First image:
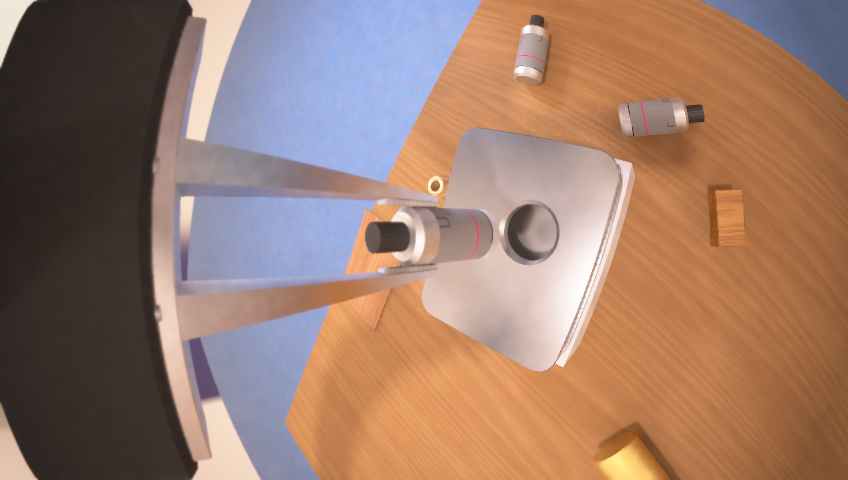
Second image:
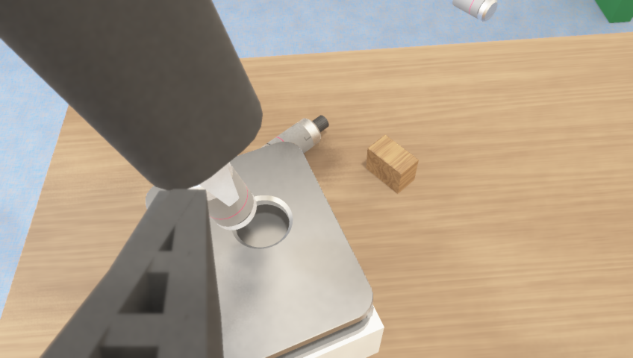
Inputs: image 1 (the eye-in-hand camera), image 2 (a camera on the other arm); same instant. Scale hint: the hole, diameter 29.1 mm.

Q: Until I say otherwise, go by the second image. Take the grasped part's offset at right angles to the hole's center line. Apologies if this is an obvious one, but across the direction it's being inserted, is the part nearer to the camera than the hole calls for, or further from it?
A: nearer

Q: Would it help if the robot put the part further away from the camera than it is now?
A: Yes

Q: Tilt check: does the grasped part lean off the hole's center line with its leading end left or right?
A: right

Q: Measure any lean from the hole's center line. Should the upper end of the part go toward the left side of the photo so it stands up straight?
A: No

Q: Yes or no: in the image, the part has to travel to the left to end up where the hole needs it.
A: No

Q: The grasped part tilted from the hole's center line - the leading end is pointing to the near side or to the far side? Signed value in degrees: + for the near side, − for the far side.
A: -5
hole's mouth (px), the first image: x=528, y=232
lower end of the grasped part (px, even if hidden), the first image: x=483, y=233
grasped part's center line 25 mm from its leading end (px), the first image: x=442, y=235
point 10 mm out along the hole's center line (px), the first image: x=520, y=232
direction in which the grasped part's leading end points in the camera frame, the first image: [0.78, -0.04, 0.62]
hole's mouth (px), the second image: x=261, y=221
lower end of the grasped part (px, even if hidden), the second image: x=236, y=210
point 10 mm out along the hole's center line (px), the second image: x=259, y=211
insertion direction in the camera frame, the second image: [0.03, 0.58, 0.82]
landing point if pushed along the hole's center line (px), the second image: x=244, y=234
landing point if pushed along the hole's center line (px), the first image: x=506, y=233

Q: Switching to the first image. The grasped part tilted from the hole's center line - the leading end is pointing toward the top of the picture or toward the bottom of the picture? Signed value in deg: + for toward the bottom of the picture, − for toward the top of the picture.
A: -1

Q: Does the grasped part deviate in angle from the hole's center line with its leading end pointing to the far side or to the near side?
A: near side

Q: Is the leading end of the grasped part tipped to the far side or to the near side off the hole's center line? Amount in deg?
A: 12° to the near side

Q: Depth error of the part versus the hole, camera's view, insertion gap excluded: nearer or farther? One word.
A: farther

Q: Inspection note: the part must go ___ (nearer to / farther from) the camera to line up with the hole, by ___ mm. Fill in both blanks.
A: Nearer to, 12 mm
